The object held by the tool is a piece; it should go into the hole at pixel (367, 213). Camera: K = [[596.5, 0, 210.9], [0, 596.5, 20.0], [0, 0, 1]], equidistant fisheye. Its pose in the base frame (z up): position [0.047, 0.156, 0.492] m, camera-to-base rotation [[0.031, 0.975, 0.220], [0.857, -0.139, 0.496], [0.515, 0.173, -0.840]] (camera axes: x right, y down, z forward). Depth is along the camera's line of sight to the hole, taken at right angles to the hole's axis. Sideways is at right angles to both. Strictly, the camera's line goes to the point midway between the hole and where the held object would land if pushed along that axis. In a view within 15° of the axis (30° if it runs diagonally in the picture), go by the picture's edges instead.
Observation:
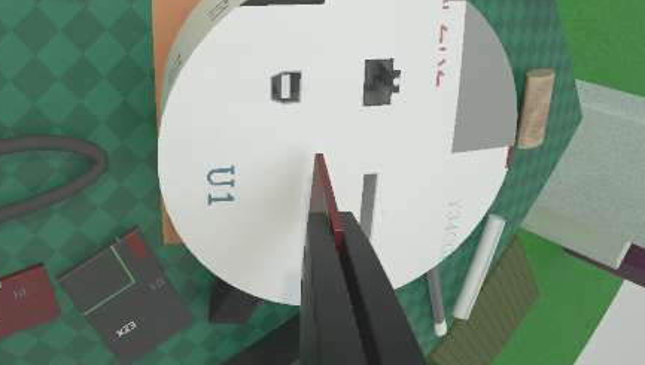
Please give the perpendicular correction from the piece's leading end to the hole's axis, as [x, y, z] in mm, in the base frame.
[13.3, 15.9, 8.3]

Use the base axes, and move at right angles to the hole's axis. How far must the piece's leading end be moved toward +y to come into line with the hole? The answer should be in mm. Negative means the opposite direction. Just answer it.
+15.9

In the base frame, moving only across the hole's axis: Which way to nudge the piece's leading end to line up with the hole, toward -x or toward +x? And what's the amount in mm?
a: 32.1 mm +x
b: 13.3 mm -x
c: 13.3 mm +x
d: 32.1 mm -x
c

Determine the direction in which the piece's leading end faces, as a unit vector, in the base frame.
[-0.10, 0.53, -0.84]

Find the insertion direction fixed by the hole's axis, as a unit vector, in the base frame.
[0.01, 0.46, -0.89]

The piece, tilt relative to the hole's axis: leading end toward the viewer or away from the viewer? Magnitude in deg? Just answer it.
Toward, 3°

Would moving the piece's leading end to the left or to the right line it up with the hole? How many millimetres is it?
Right, 10.0 mm

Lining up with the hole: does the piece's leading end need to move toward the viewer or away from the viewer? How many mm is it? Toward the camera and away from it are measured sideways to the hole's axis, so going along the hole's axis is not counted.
Away, 20.0 mm

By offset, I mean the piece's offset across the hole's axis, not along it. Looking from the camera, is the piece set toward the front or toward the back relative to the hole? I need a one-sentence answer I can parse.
It is set toward the front.

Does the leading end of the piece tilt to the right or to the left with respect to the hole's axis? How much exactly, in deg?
Right, 7°

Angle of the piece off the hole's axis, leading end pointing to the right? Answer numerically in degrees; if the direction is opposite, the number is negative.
+7

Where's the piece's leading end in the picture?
(314, 191)

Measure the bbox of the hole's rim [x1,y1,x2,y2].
[356, 174, 377, 250]

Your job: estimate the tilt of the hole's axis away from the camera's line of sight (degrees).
36°

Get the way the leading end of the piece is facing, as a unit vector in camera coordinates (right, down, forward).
[0.02, -0.32, 0.95]

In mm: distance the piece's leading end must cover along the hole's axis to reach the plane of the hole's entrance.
6.9 mm

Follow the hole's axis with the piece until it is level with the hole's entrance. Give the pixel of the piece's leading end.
(309, 179)
